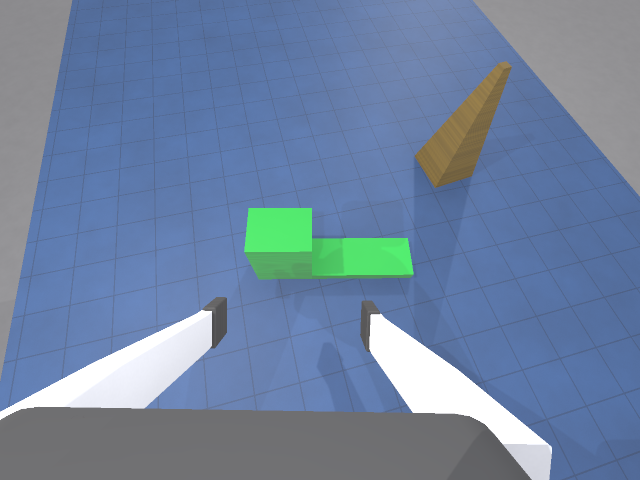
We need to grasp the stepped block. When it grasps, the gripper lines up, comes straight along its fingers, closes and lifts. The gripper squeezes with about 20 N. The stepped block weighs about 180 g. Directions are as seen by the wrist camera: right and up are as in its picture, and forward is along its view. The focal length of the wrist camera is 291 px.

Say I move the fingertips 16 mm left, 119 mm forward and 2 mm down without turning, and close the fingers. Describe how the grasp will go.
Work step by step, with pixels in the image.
Open fingertips: (250, 284) and (326, 286)
Their height above the table: 15 mm
Way in: clear.
Between the pads: nothing. They close 3 mm to the side of it.
Answer: The fingers miss it, and close on air.
